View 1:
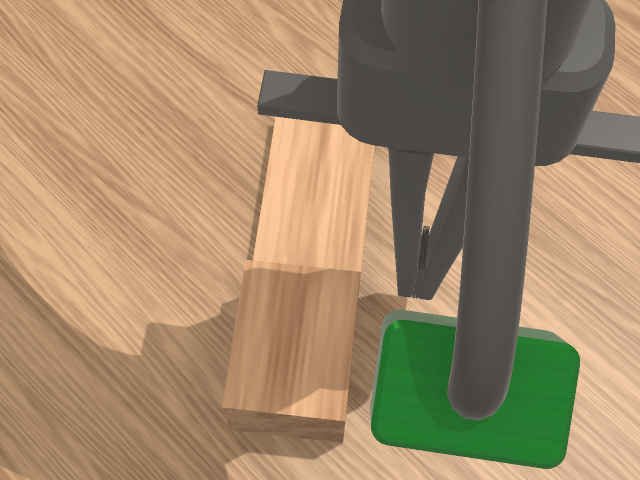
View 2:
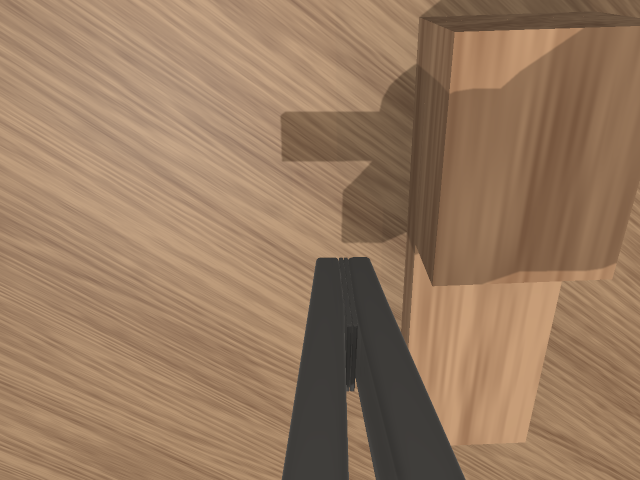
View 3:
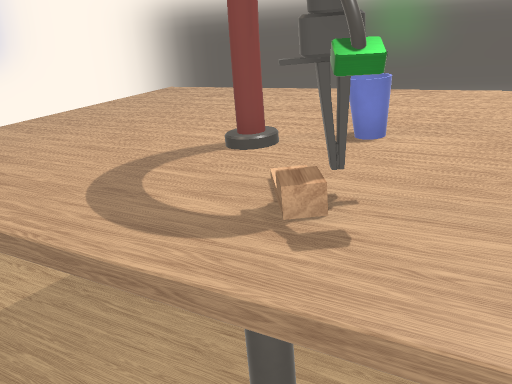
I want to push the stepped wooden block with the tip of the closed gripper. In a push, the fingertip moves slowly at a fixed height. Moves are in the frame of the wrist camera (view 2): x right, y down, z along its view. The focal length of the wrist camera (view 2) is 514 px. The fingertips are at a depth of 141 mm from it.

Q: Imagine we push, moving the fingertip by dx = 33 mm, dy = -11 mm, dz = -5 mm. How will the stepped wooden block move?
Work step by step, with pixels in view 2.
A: The push goes from [342, 287] to [468, 248].
In view 2, it goes mostly right.
The center of mass is at [496, 227]. Projected to the push's height, it's at [518, 257].
The push's line passes above the center of mass.
Pushing right, above the center of mass, turns it clockwise.
Answer: It slides, and turns clockwise by about 5° (seen from above).
